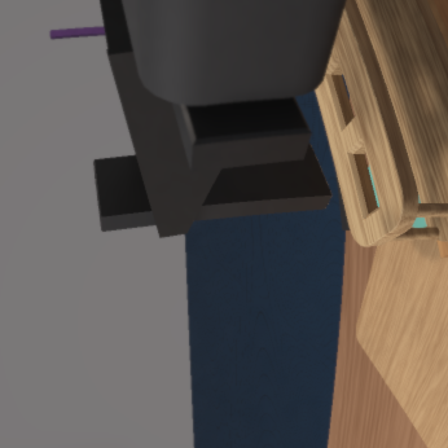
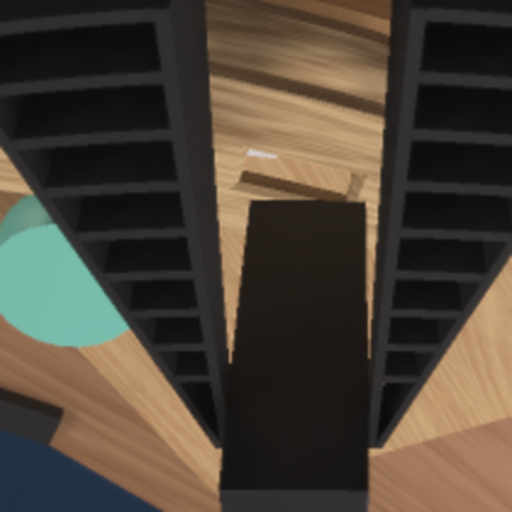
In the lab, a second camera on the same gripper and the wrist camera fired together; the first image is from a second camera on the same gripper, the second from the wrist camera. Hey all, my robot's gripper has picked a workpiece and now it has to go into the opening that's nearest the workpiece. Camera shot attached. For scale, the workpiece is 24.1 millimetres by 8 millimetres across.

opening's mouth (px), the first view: (362, 178)
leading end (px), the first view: (318, 175)
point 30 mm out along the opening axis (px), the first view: (292, 180)
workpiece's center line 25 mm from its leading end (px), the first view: (252, 179)
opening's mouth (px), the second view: (298, 181)
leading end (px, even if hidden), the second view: (308, 213)
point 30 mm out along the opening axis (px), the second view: (291, 257)
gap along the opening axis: 0.0225 m
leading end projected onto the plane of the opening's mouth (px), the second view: (312, 159)
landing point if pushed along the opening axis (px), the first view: (372, 174)

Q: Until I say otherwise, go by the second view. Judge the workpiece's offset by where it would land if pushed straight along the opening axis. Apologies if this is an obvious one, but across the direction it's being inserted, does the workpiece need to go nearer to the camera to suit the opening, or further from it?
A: further

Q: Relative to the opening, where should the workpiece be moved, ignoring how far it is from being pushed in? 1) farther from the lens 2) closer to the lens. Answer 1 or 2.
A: 1

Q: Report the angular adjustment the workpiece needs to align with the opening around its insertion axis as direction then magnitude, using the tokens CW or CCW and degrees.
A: CW 16

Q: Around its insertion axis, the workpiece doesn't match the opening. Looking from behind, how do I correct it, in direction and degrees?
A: Clockwise by 16°

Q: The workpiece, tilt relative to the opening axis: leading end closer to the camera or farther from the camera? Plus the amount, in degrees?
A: 2° closer

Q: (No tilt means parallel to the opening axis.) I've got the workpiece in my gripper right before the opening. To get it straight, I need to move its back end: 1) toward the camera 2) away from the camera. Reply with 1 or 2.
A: 1
